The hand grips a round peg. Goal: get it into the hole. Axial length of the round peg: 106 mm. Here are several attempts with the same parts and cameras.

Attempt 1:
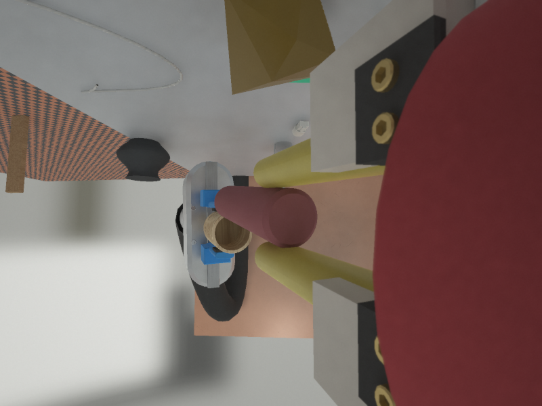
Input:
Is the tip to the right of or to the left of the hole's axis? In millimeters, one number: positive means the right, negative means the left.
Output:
-2.5
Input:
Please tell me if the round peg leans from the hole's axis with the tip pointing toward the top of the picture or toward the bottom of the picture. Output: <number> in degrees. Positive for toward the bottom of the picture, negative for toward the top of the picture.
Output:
-4
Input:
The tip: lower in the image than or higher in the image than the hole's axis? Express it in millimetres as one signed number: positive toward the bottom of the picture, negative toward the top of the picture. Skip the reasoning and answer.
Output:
-22.7
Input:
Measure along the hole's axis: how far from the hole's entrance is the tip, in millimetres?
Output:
Can't tell exactly from nearly end-on: roughly 0 to 7 mm. A look from the side would help.

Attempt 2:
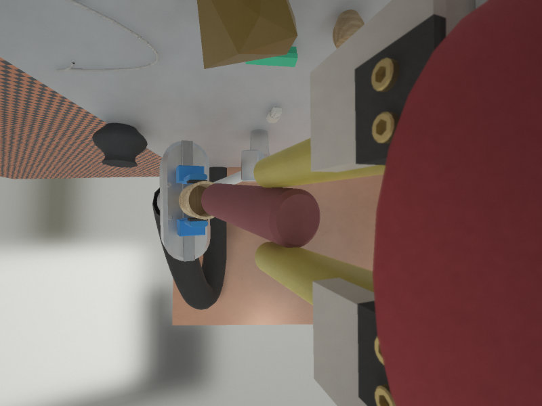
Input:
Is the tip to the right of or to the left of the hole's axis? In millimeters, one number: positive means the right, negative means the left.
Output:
+2.5
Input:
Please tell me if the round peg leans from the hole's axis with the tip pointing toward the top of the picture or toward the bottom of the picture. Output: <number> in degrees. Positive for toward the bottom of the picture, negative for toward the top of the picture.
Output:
-5
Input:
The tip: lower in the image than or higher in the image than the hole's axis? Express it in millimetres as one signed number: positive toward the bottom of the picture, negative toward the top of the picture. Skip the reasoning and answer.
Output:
0.0
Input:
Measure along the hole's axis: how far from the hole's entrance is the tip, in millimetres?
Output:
Can't tell exactly from nearly end-on: roughly 7 to 31 mm. A look from the side would help.

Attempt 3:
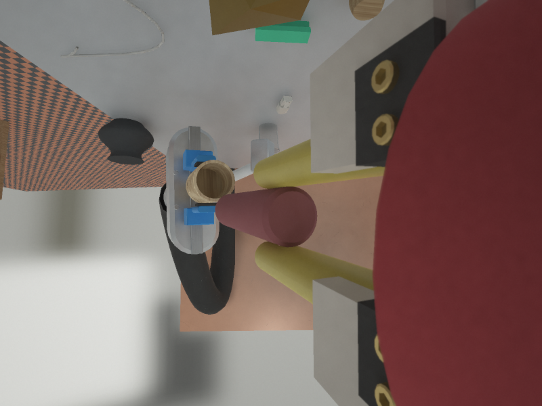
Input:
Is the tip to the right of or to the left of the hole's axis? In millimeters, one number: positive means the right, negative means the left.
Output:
+10.9
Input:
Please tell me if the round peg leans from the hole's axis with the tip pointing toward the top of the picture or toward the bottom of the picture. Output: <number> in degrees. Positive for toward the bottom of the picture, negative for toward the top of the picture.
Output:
-2
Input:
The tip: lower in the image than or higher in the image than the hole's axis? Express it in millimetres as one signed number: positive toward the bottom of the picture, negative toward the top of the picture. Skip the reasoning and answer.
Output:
+21.7
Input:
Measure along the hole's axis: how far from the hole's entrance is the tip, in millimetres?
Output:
Can't tell exactly from nearly end-on: roughly 0 to 9 mm. A look from the side would help.
